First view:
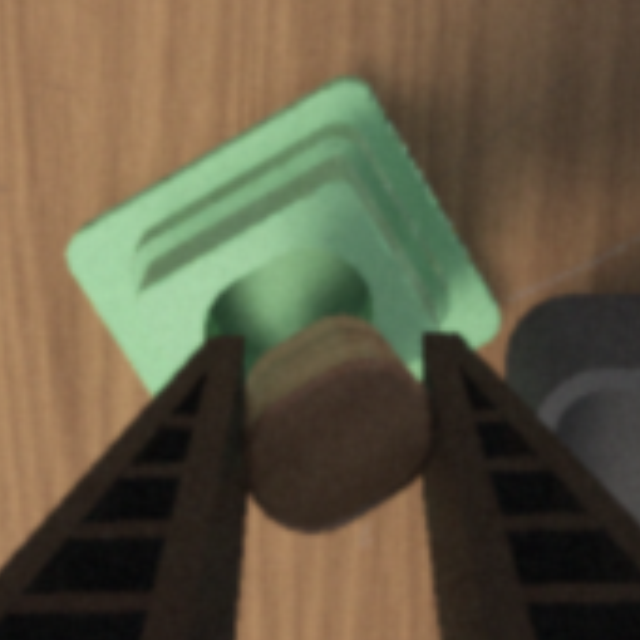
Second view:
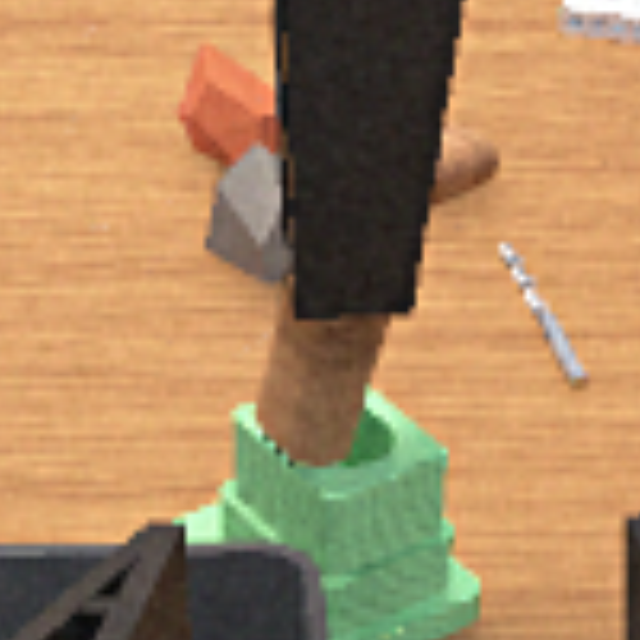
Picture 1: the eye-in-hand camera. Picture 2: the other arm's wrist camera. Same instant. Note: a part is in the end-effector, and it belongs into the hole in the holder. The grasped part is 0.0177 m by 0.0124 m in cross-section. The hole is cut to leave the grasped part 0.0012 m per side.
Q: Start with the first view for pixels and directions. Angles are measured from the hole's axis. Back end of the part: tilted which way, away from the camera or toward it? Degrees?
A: Toward the camera, 12°
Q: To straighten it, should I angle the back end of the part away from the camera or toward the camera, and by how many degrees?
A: Away from the camera, 12 degrees
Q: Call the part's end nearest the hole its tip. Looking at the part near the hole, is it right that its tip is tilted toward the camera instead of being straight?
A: No
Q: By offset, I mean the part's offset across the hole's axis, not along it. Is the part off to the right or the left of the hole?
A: It's off to the right.
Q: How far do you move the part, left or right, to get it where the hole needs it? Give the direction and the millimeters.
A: 3.9 mm left
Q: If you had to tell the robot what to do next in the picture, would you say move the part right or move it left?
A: I'd say move it left.
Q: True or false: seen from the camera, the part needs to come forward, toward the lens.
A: True
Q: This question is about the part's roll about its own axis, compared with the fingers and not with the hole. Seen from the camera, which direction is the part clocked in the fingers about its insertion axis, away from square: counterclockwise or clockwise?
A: counterclockwise
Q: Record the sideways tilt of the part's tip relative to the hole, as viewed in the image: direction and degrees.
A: Left, 2°
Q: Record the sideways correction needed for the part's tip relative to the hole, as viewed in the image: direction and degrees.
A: Right, 2°
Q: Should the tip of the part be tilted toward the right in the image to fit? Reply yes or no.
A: yes
